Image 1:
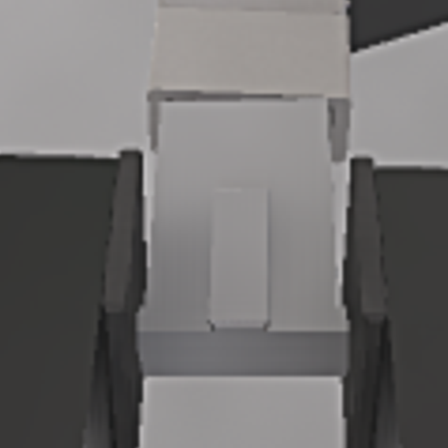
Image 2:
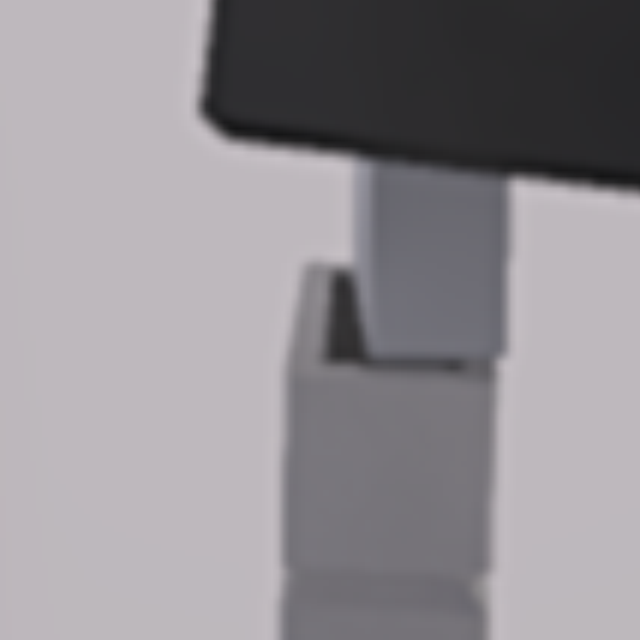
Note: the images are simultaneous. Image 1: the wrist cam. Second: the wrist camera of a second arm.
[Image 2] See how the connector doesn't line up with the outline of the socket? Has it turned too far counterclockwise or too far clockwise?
counterclockwise
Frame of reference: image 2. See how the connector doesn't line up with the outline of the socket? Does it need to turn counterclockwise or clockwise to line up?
clockwise
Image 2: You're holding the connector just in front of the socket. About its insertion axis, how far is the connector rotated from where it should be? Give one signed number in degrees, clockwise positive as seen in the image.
-4.6°
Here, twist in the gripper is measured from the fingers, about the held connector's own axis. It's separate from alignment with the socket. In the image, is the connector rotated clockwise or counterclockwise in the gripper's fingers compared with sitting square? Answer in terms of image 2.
counterclockwise
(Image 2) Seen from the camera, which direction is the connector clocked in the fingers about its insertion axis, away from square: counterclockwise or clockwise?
counterclockwise
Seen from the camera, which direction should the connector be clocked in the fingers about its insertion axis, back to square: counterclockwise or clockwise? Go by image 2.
clockwise
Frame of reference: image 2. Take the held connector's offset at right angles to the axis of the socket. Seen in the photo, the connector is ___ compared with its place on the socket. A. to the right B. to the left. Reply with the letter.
A
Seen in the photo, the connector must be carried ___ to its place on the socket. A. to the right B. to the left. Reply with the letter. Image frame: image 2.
B
